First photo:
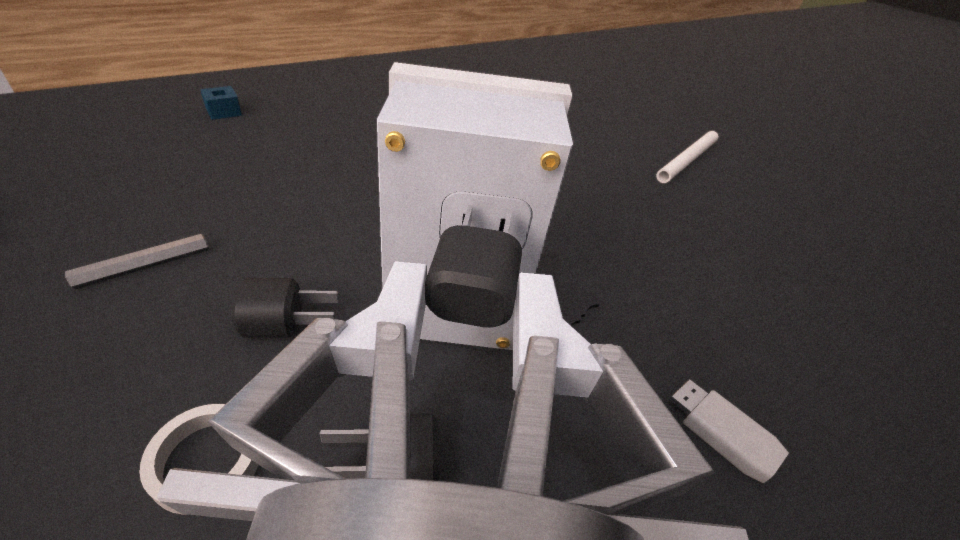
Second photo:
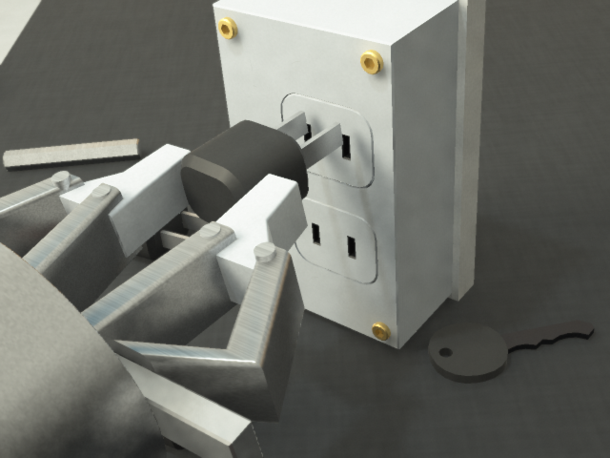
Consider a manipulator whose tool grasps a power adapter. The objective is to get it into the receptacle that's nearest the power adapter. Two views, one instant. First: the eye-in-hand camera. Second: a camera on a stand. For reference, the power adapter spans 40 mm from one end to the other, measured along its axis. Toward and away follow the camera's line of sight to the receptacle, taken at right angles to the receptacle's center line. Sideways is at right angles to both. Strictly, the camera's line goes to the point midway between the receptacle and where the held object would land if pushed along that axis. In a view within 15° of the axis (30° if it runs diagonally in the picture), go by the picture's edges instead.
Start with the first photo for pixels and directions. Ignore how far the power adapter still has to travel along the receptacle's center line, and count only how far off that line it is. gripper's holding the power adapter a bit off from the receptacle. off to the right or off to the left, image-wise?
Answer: to the right
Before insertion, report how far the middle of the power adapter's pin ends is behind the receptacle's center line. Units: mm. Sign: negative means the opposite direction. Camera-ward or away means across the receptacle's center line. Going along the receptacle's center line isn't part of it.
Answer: -6
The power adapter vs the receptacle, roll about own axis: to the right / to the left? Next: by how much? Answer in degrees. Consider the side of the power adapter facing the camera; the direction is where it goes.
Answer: left, 3°
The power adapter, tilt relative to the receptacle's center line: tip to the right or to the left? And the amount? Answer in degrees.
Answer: right, 7°
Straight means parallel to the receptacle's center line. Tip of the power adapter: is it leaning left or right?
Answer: Right.
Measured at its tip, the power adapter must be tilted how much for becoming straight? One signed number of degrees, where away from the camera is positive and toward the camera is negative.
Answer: +3°
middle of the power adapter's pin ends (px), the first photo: [489, 215]
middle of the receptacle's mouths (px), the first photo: [484, 225]
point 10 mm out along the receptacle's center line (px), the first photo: [483, 243]
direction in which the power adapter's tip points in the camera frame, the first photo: [0.19, -0.71, 0.67]
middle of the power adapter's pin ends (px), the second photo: [322, 126]
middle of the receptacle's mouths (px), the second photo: [326, 141]
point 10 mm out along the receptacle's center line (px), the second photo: [304, 158]
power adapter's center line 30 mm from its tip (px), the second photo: [240, 181]
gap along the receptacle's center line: 2 mm
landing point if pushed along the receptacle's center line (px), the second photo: [327, 122]
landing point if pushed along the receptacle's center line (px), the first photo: [489, 211]
